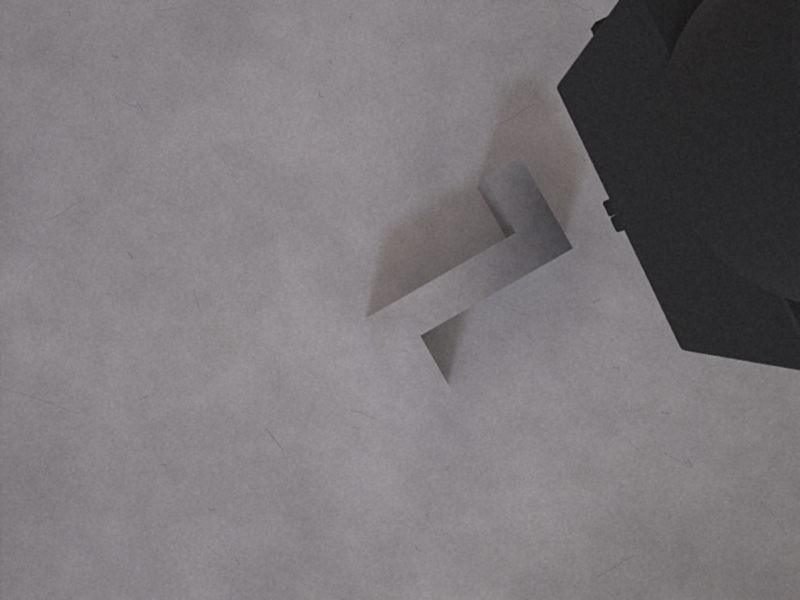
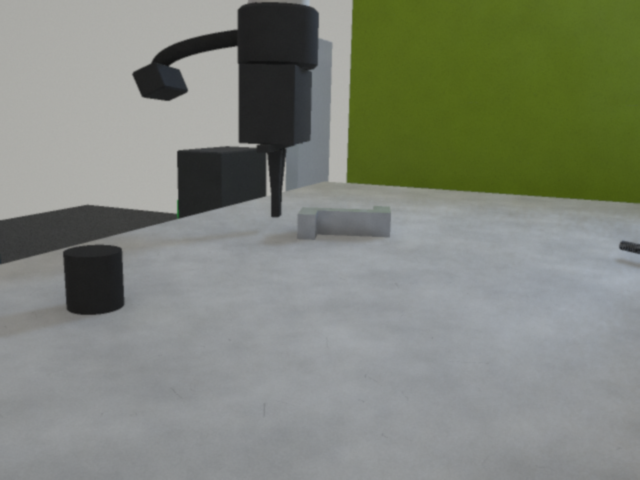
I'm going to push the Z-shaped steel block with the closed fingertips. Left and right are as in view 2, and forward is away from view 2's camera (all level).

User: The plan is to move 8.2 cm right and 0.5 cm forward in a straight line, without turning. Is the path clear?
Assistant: No.
